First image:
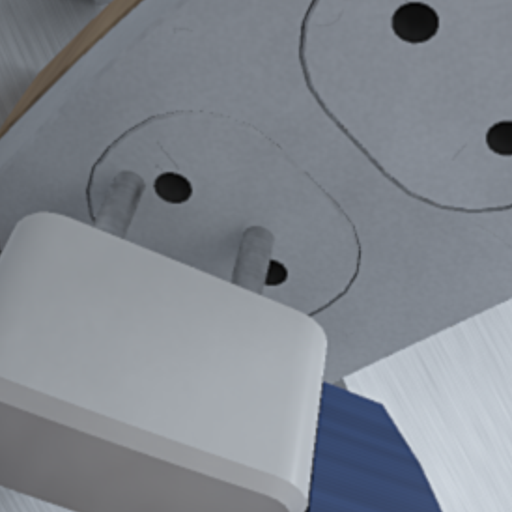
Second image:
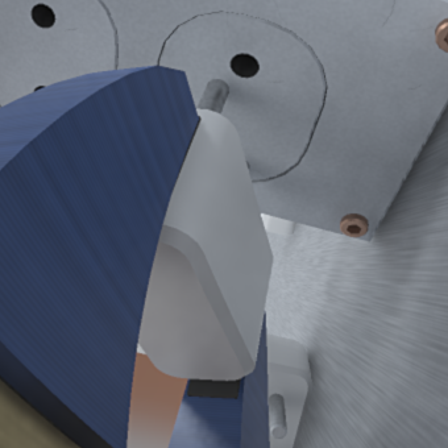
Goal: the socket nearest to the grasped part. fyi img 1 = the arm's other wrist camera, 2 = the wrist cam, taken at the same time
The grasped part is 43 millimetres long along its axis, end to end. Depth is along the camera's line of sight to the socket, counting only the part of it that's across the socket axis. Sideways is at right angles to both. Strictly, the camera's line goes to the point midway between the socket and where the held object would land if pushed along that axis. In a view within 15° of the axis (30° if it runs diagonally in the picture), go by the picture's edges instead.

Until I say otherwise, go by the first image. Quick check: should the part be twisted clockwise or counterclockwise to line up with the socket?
clockwise
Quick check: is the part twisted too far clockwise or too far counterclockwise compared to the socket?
counterclockwise
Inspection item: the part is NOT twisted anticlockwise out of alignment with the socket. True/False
False
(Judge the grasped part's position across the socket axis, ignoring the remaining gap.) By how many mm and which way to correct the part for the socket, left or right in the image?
4.5 mm right
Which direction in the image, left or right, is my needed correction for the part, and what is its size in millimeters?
Right, 4.5 mm
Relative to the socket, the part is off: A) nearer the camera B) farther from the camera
A
